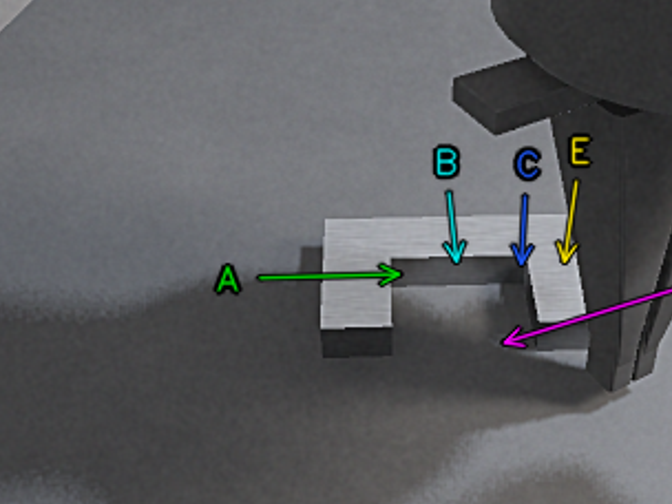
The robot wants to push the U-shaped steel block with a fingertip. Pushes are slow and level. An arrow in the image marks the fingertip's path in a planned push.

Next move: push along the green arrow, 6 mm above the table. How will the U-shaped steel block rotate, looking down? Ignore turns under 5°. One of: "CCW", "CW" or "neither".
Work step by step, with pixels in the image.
The push goes from [259, 278] to [398, 274].
In the image, it goes mostly right.
The center of mass is at [458, 272].
The push's line passes through the center of mass.
Pushing right, through the center of mass, slides it with almost no turn.
Answer: neither
